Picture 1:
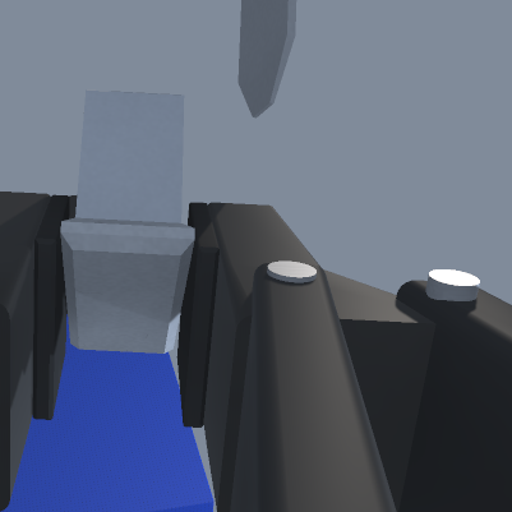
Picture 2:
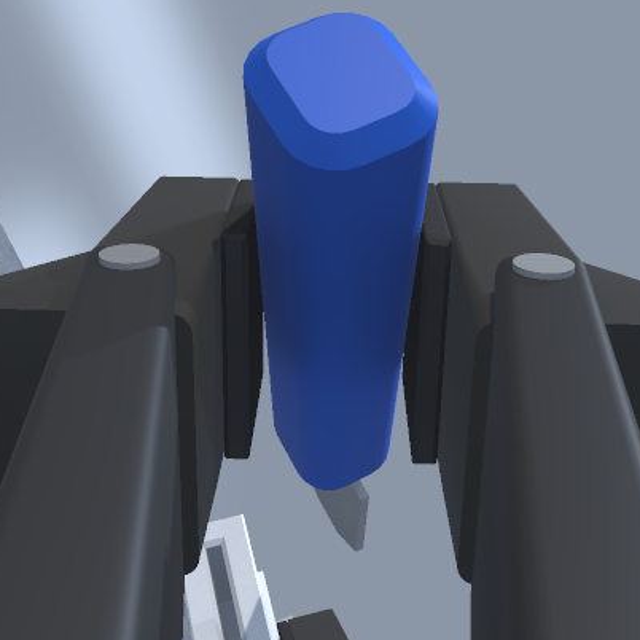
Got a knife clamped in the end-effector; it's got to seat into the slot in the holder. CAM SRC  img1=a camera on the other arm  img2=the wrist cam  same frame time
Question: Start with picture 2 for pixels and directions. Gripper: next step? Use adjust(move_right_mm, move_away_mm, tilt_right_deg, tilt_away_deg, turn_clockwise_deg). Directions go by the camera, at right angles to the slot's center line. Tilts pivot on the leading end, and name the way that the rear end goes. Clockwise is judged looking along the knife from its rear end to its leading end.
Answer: adjust(-19.7, -3.3, -1, 18, 13)
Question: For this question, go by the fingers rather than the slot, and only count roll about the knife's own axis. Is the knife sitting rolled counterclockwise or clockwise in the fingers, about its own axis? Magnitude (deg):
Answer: 29 degrees counterclockwise
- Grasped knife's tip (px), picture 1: (263, 110)
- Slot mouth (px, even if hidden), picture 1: (131, 159)
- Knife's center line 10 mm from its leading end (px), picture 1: (265, 48)
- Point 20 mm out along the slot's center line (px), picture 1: (137, 52)
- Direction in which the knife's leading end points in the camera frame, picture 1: [-0.05, 0.99, -0.13]
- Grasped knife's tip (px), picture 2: (329, 513)
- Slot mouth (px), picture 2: (223, 594)
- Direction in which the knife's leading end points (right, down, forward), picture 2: [0.01, 0.49, 0.87]
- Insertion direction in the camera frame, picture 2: [0.09, 0.72, 0.68]
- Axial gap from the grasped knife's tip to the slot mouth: 11.7 mm
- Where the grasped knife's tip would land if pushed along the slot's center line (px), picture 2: (334, 554)
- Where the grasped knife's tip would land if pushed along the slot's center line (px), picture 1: (264, 174)
